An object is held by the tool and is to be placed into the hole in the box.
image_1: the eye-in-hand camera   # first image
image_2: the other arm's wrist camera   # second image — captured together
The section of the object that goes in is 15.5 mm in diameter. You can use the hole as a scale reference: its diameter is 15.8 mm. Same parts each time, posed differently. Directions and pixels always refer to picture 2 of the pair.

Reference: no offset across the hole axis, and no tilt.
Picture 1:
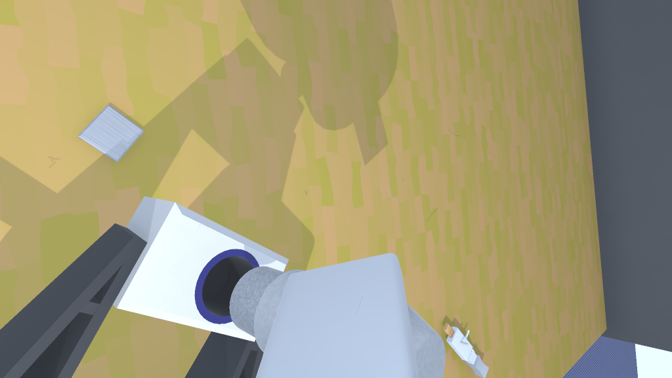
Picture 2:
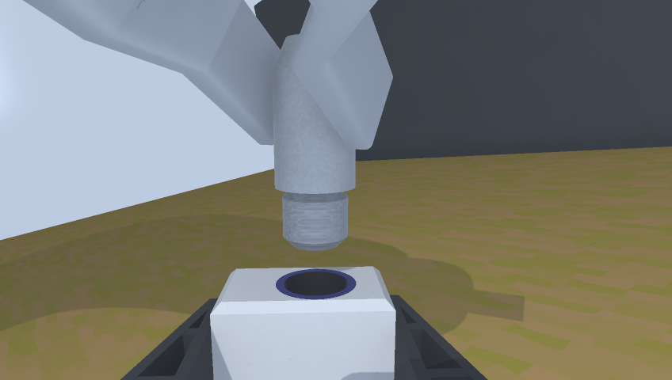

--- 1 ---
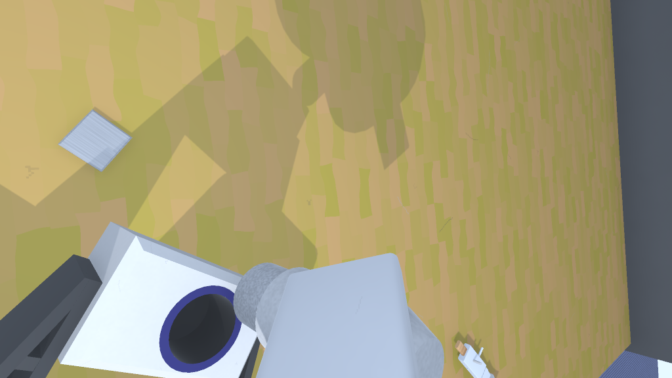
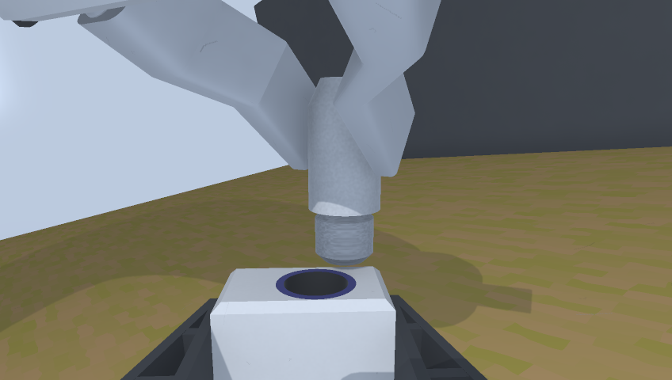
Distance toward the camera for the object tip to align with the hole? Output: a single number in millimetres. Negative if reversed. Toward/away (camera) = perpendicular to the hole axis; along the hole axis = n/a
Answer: 11.9
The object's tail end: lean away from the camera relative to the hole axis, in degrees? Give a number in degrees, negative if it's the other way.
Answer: 0
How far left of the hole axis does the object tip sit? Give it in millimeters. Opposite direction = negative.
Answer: -7.2

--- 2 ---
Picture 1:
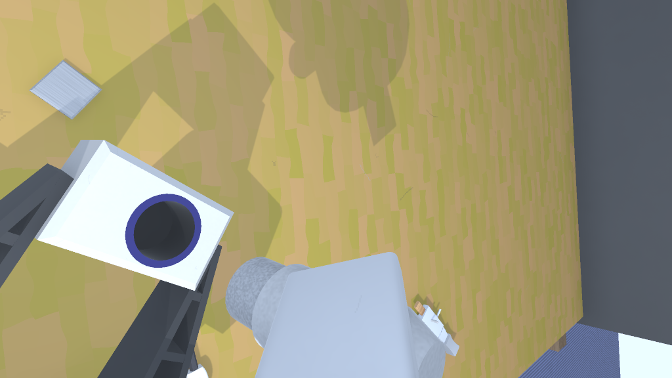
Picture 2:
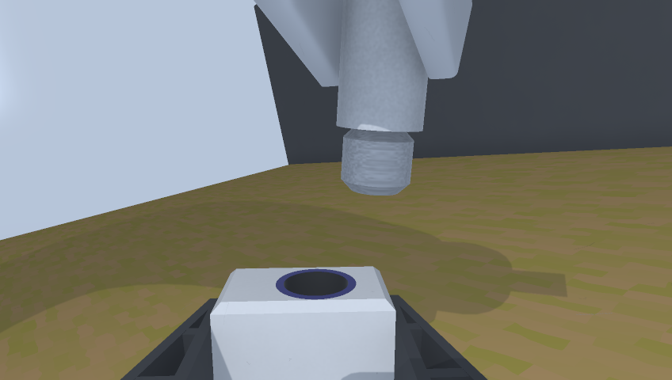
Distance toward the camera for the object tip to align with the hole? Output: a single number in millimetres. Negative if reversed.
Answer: -3.7
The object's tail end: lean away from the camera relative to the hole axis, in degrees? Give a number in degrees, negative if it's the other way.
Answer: -2
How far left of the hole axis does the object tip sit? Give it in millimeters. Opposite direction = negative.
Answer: -13.6

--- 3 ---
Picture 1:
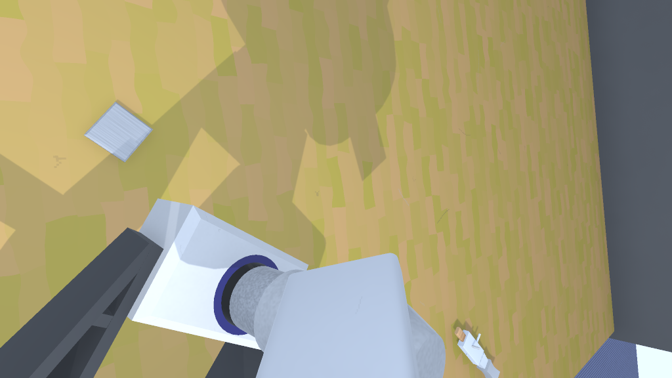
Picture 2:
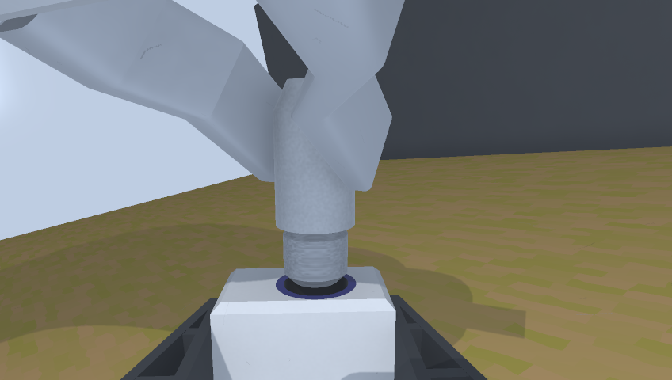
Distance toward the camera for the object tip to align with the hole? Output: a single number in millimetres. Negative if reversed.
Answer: -0.1
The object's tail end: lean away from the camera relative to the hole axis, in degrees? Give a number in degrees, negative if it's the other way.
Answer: 0
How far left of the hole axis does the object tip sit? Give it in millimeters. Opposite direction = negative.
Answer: 0.0

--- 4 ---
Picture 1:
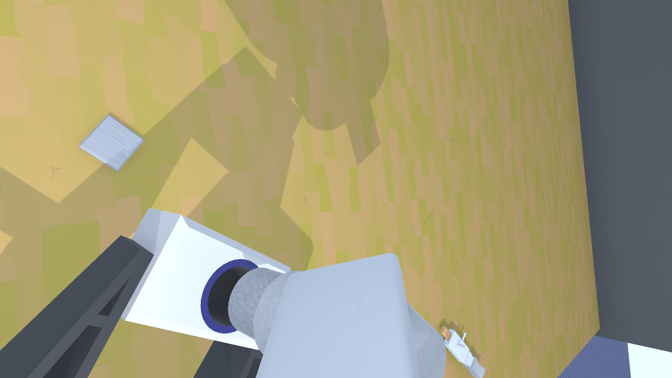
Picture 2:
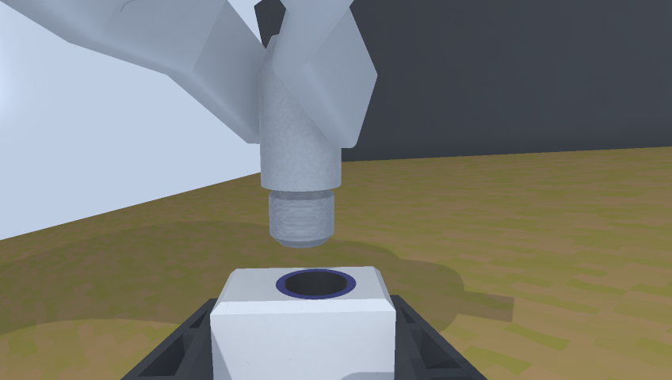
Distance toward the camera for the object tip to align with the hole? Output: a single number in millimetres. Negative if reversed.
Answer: 1.3
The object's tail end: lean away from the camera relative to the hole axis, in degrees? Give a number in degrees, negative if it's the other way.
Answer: 0
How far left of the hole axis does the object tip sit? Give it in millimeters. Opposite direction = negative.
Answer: 3.3
